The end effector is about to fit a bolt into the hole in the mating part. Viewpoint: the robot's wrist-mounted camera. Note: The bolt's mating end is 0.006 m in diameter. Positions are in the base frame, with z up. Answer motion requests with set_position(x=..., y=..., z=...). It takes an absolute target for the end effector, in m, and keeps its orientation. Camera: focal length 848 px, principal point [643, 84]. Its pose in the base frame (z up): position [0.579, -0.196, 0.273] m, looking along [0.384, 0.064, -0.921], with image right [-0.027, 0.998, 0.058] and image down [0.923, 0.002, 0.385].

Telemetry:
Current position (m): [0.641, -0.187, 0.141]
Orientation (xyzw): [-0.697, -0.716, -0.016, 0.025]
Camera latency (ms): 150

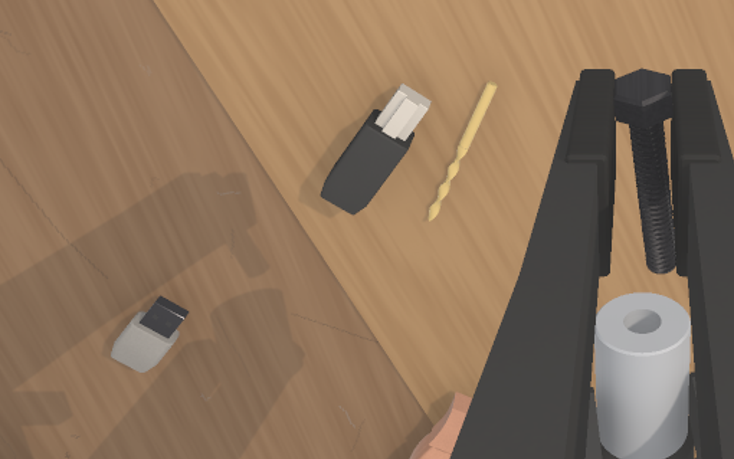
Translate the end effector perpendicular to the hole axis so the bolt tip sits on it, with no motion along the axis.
set_position(x=0.641, y=-0.191, z=0.144)

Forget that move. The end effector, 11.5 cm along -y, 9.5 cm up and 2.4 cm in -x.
set_position(x=0.617, y=-0.302, z=0.236)
